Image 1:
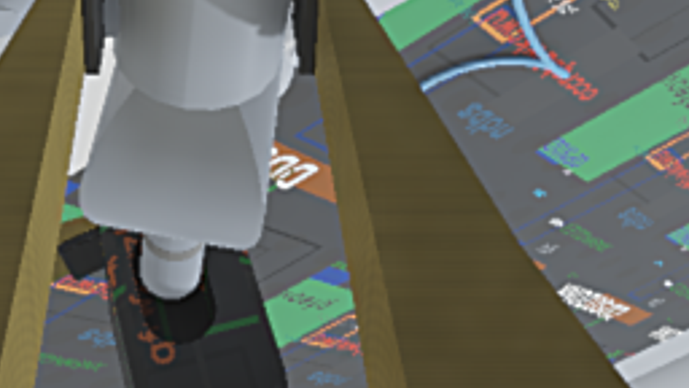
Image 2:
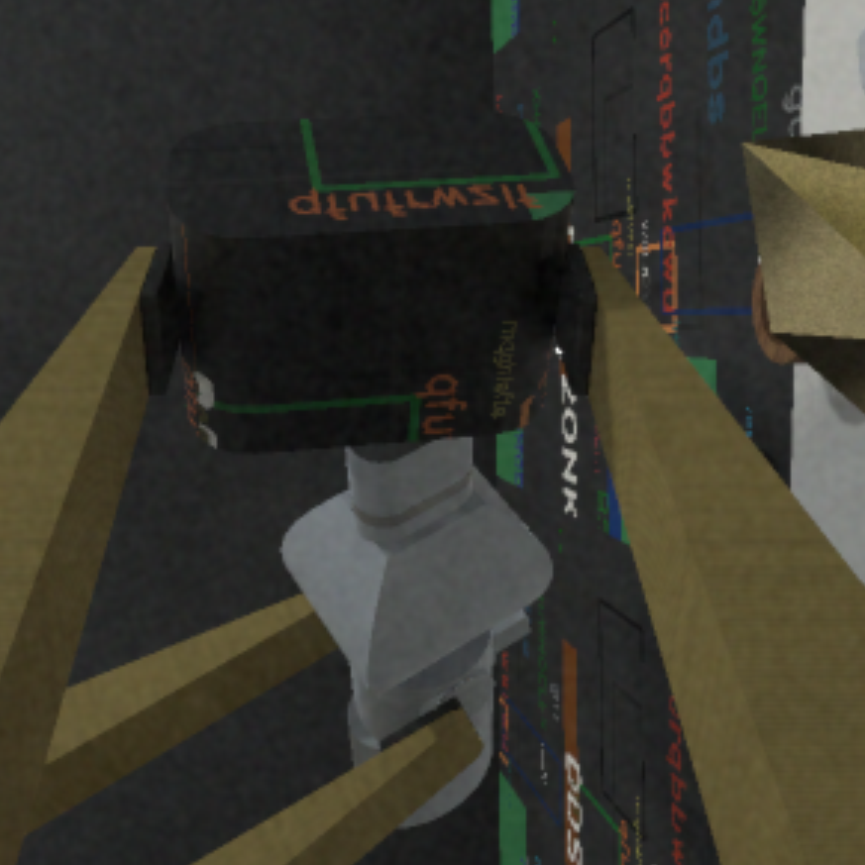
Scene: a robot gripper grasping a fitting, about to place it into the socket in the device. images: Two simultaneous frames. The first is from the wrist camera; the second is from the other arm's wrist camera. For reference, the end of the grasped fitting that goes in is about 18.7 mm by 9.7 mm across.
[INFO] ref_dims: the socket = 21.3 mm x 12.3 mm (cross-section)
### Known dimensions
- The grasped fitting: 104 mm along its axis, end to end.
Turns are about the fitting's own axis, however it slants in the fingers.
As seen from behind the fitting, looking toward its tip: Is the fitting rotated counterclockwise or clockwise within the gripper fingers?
clockwise
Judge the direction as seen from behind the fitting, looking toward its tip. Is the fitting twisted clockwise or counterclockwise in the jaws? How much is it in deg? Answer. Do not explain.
clockwise, 9°
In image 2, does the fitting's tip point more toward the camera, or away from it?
toward
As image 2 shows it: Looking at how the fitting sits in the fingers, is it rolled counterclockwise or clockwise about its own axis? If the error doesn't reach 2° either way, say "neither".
counterclockwise
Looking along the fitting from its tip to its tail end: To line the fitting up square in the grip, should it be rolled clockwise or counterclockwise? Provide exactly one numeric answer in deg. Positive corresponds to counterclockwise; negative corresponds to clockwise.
-9
